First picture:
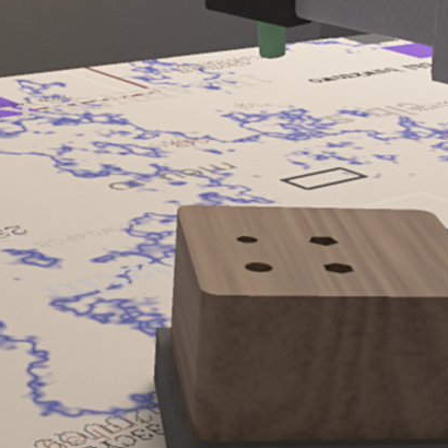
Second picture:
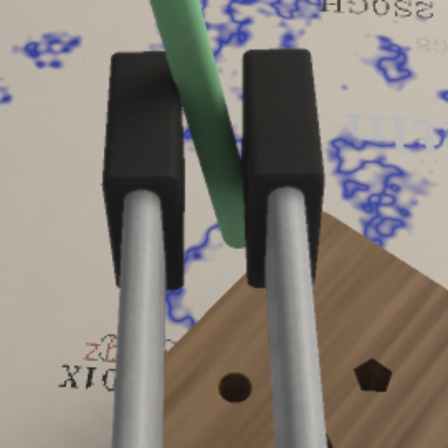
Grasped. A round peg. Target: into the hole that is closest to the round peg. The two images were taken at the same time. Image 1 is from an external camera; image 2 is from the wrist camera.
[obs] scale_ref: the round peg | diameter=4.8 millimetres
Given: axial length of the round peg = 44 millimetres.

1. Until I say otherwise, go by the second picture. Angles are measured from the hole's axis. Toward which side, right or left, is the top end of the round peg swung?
left

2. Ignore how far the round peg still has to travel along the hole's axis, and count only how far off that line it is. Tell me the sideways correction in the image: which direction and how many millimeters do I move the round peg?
Right, 0.8 mm

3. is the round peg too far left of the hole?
yes

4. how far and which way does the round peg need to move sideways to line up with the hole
0.8 mm right
